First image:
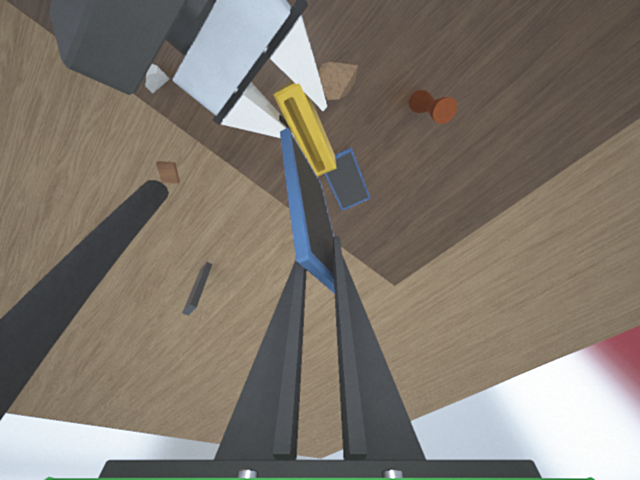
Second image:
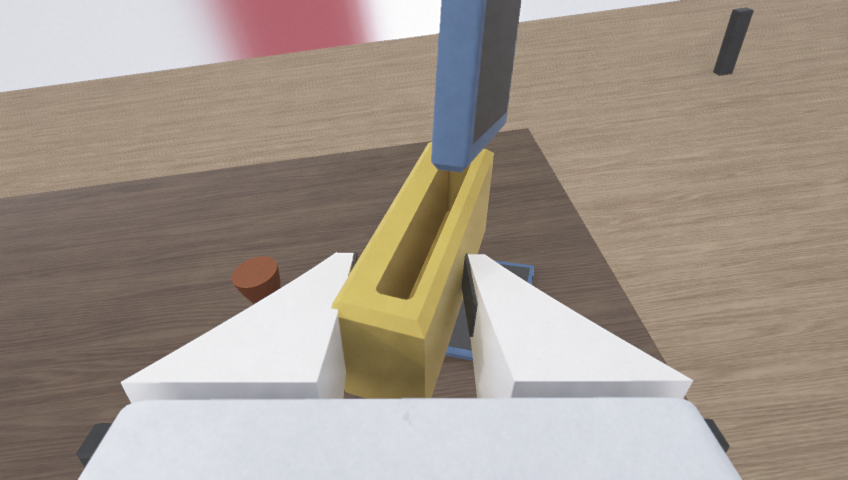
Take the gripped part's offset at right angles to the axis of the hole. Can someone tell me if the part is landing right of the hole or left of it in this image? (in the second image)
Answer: It's landing right of it.

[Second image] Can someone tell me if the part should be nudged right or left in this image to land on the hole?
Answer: It should be nudged left.

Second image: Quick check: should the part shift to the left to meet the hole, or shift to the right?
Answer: It should shift to the left.

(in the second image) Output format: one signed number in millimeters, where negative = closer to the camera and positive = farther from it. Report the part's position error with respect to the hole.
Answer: 8

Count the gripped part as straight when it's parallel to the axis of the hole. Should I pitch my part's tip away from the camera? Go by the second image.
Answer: Yes.

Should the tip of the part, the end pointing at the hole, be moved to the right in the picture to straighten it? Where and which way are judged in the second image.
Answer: Yes
